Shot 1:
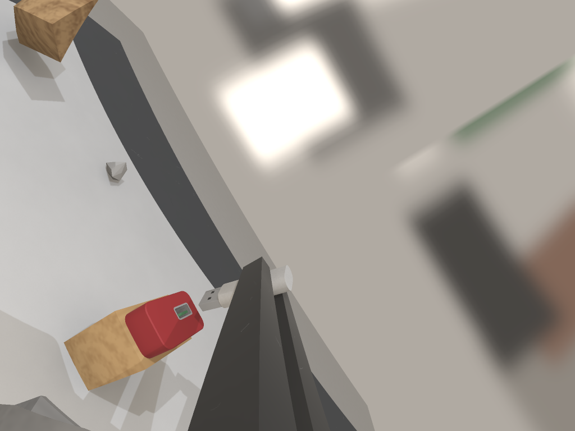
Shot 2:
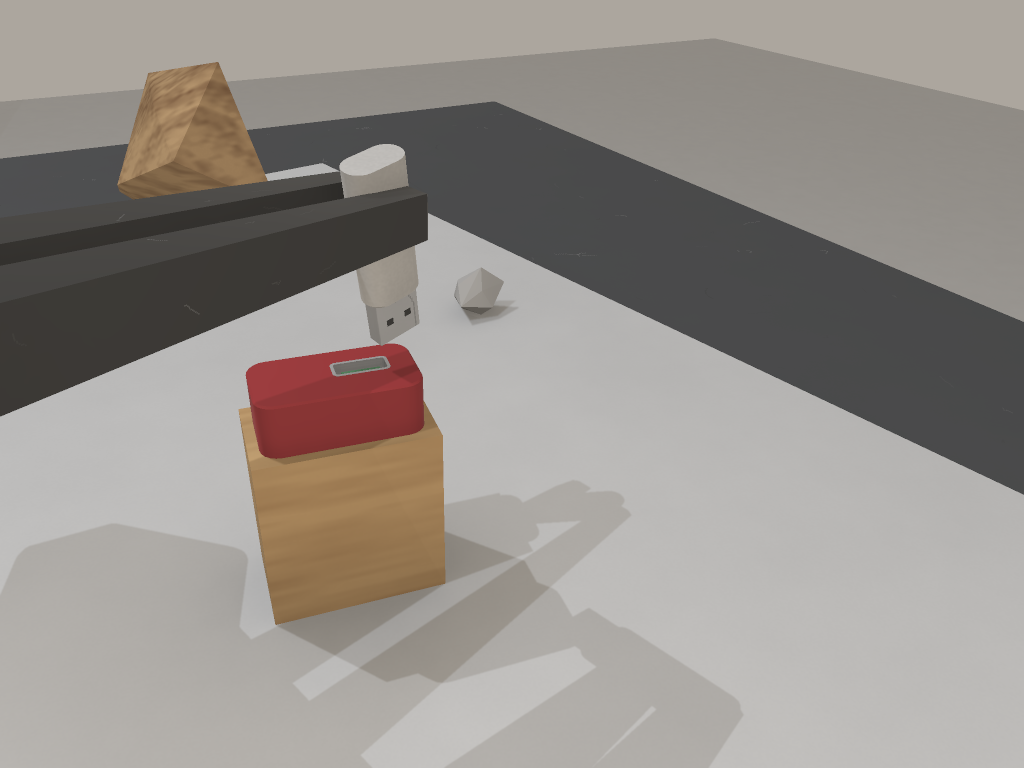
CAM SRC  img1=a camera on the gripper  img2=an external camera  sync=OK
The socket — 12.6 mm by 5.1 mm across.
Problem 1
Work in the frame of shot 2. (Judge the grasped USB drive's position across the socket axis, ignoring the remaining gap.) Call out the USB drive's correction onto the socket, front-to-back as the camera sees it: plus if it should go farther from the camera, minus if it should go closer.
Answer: -2 mm
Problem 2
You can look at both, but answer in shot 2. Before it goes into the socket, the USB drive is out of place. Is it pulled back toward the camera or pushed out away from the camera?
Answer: Pushed out
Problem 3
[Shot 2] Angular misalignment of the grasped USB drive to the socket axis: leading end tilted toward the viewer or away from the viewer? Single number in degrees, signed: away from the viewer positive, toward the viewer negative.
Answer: 12.6
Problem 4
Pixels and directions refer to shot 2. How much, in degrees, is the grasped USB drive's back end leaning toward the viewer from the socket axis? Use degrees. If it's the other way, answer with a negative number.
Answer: 12.6
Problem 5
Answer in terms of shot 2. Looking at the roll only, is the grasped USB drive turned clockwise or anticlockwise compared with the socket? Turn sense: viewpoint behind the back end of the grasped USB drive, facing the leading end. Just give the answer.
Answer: anticlockwise
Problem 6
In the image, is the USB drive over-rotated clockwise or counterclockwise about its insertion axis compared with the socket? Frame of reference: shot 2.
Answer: counterclockwise
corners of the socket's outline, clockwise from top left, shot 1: [174, 309], [186, 303], [191, 312], [179, 318]
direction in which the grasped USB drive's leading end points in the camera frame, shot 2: [0.01, 0.72, 0.69]
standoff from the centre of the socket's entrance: 8 mm
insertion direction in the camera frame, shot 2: [-0.03, 0.86, 0.51]
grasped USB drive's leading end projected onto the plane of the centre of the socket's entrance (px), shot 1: [191, 307]
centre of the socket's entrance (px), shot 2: [360, 366]
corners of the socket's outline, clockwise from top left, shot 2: [332, 365], [382, 357], [387, 366], [336, 375]
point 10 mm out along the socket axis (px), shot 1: [198, 302]
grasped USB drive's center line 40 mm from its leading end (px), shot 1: [275, 281]
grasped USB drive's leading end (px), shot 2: [395, 330]
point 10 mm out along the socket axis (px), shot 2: [357, 329]
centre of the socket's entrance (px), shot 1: [183, 311]
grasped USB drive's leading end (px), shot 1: [204, 301]
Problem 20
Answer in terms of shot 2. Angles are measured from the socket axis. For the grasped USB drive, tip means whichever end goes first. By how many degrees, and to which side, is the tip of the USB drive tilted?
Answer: 4.0° to the right
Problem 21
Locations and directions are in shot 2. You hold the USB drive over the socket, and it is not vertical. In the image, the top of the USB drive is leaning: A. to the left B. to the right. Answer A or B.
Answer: A
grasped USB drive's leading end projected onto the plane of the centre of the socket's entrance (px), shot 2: [396, 360]
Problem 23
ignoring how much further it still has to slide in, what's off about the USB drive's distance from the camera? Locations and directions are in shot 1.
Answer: it's too far
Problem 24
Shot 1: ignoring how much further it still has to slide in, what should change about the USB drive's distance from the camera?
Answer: make it closer
